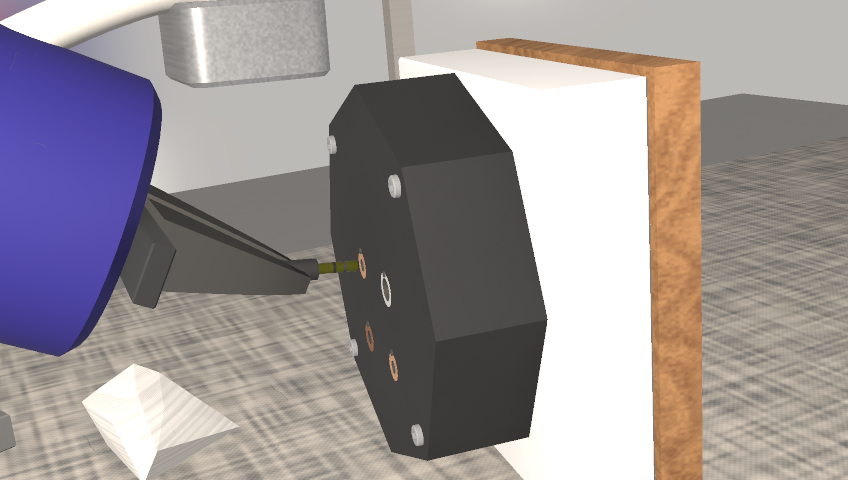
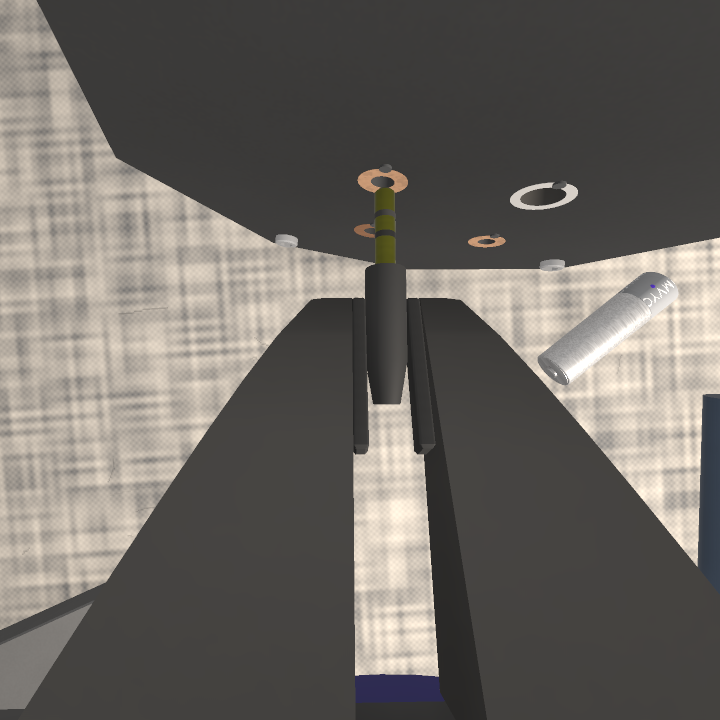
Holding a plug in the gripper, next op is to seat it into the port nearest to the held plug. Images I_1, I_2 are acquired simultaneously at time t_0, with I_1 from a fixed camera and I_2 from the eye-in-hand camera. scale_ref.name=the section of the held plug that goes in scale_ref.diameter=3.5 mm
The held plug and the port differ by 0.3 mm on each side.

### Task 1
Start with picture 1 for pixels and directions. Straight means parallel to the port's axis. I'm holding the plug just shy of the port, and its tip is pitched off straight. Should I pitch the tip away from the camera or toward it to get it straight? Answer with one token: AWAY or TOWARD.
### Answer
TOWARD
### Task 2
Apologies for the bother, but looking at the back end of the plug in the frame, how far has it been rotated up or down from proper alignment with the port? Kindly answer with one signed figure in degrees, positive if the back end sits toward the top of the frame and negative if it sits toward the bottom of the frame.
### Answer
+5°
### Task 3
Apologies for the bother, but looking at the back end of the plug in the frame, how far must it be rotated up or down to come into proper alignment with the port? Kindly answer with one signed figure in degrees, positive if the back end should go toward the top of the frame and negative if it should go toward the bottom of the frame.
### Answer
-5°
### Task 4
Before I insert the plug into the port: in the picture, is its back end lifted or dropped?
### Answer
Lifted
